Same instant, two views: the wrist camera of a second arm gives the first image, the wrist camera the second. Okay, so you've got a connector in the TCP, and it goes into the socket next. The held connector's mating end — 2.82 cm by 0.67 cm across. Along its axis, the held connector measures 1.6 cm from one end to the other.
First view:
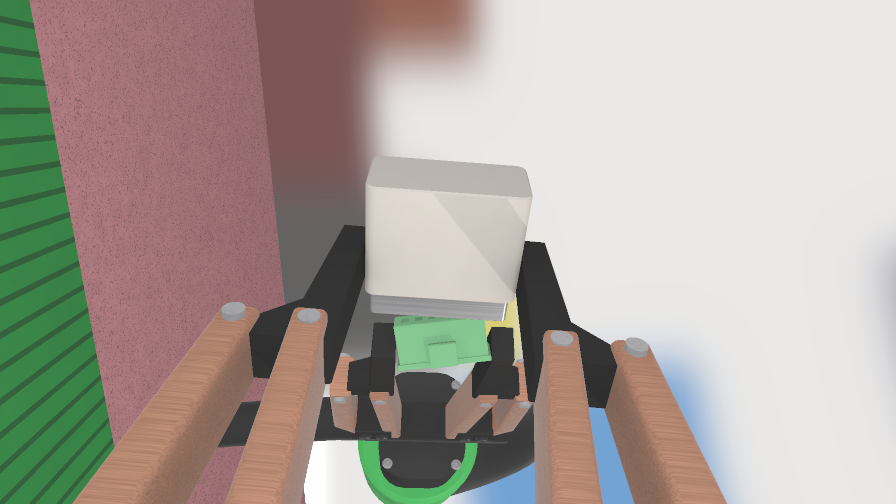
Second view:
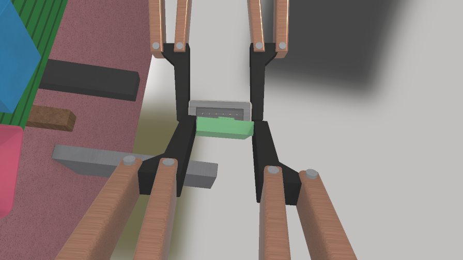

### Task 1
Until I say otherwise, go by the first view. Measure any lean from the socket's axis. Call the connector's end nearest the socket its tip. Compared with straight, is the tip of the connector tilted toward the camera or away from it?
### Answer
The tip is tilted 11° away from the camera.
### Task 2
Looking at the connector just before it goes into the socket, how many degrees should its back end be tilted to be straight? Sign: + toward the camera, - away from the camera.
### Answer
-11°
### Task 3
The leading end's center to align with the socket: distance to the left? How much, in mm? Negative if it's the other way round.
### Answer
0.5
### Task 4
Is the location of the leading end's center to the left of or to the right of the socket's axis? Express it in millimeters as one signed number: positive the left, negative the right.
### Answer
-0.5
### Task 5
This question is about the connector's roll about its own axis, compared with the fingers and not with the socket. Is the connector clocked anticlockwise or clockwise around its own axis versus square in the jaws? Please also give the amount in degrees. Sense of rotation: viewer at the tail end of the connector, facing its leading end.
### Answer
Anticlockwise, 2°
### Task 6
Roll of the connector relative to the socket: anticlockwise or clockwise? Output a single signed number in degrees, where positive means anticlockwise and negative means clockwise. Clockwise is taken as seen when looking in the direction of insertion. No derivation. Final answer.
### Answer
-2
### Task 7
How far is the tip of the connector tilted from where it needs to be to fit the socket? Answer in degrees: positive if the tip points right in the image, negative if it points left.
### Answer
-12°
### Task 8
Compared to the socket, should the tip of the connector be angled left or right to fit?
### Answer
Right.
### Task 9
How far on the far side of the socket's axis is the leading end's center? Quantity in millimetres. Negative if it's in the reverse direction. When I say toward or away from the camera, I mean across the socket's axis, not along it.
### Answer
10.9
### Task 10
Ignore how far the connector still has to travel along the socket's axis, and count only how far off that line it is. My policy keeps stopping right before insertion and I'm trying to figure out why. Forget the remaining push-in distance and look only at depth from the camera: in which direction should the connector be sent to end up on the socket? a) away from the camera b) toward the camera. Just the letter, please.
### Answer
b
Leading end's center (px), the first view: x=438, y=316
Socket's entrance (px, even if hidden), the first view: x=438, y=300
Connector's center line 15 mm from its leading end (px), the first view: x=444, y=357
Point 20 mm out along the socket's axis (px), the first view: x=433, y=353
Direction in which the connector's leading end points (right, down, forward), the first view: [-0.12, -0.92, -0.36]
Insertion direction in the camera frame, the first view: [0.08, -0.84, -0.54]
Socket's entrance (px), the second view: x=219, y=114
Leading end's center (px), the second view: x=220, y=131
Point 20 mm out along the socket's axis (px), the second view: x=219, y=111
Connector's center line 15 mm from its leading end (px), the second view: x=225, y=126
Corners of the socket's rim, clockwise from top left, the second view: x=196, y=107, x=243, y=108, x=243, y=120, x=195, y=119
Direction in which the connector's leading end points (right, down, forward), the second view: [-0.22, 0.20, 0.95]
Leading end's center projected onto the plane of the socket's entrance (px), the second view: x=220, y=131
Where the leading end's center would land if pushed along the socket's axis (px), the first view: x=442, y=278
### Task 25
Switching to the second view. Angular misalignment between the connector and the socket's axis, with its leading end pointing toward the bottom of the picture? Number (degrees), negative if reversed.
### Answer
11
